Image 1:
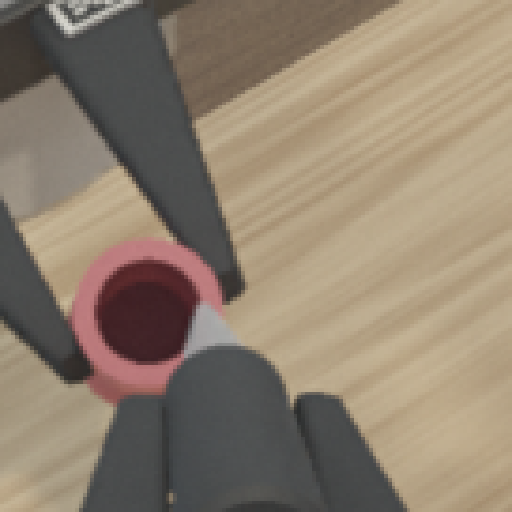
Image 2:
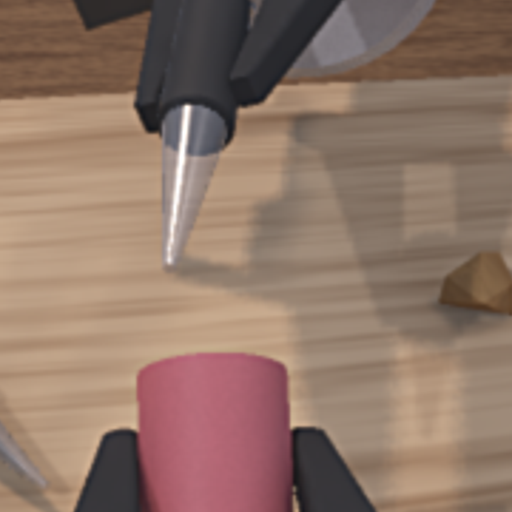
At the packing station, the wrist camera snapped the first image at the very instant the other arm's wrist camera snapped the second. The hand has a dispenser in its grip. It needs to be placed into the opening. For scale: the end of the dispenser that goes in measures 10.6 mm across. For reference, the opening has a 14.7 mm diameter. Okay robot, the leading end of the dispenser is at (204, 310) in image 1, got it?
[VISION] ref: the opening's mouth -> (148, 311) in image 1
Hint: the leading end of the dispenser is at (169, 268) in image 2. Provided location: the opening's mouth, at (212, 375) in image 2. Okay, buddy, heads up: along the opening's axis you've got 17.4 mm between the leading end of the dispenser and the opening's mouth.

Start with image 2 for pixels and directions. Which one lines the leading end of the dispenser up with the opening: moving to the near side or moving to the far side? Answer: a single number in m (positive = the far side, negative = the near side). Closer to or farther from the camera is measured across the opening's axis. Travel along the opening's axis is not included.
-0.0041
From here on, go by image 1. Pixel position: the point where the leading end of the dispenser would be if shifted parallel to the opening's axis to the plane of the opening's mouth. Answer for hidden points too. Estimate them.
(198, 321)
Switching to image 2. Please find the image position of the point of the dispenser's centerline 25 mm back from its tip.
(190, 154)
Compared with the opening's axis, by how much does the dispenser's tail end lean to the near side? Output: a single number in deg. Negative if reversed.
-21
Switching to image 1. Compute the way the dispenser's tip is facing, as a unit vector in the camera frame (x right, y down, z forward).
[0.00, -0.13, 0.99]
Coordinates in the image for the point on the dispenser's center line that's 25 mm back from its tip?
(219, 380)
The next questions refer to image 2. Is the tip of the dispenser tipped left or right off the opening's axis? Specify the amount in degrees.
8° left
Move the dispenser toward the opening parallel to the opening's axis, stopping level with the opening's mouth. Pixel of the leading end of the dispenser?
(171, 384)
